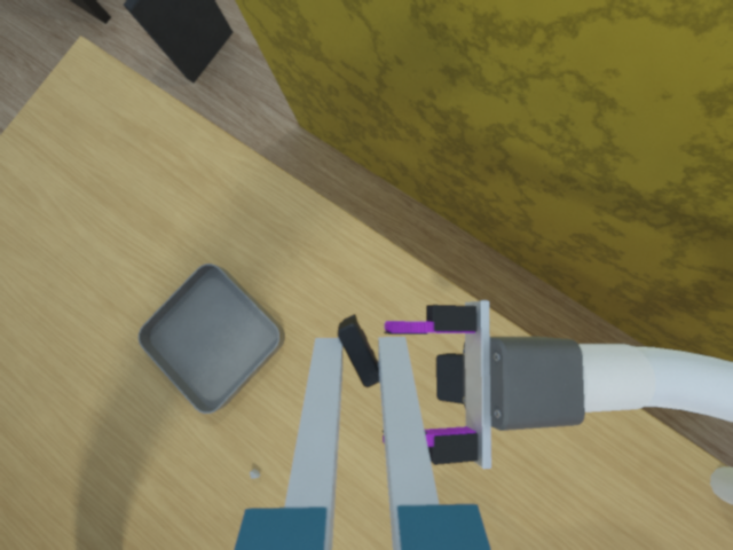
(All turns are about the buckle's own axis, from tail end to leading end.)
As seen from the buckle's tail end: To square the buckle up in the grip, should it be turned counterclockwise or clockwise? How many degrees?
clockwise, 25.5°
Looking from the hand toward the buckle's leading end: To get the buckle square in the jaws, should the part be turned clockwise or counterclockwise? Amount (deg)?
clockwise, 25.5°
